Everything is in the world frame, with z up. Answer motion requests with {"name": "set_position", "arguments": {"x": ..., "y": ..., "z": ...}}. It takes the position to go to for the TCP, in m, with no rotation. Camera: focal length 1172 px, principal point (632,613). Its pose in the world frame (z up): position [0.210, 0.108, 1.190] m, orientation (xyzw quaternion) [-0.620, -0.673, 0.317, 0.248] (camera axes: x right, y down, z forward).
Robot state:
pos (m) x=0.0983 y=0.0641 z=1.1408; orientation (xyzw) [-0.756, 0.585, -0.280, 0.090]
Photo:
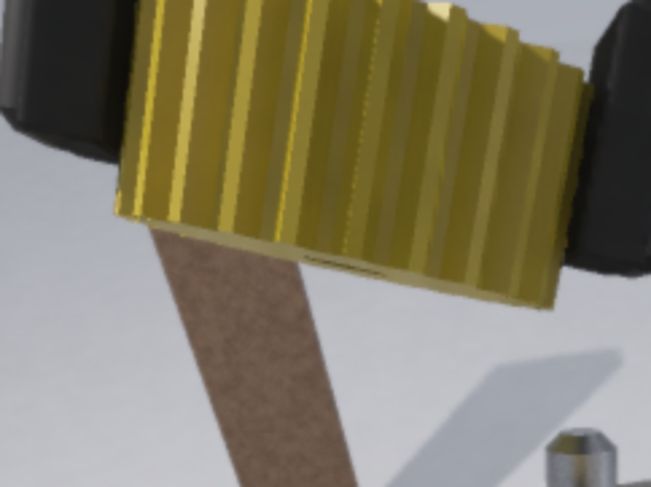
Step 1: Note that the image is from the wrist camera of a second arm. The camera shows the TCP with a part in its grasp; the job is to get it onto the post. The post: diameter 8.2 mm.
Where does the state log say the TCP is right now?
x=0.0983 y=0.0641 z=1.1408

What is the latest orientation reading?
[-0.756, 0.585, -0.280, 0.090]

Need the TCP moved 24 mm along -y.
{"name": "set_position", "arguments": {"x": 0.0983, "y": 0.0401, "z": 1.1408}}
